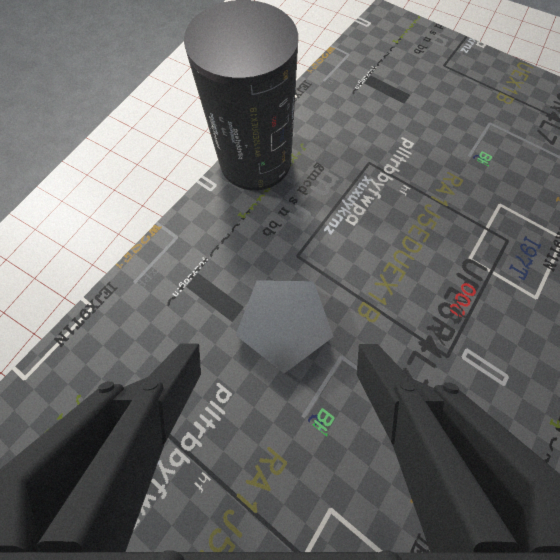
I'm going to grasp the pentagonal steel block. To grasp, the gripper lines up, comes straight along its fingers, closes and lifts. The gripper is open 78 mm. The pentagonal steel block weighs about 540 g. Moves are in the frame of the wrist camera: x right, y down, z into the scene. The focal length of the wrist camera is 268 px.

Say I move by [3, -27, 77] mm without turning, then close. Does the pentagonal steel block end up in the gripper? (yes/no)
no
